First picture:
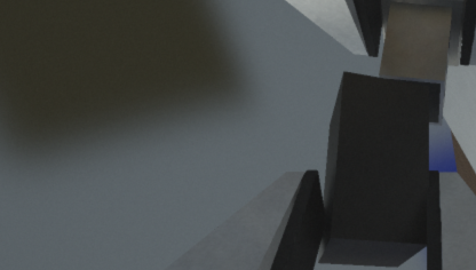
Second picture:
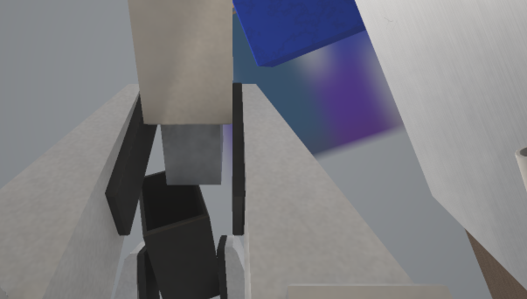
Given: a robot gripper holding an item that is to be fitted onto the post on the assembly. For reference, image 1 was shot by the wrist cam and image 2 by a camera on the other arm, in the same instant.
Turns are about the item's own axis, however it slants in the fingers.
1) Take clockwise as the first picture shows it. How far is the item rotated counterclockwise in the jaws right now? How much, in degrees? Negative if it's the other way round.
-17
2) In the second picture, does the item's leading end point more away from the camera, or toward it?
toward
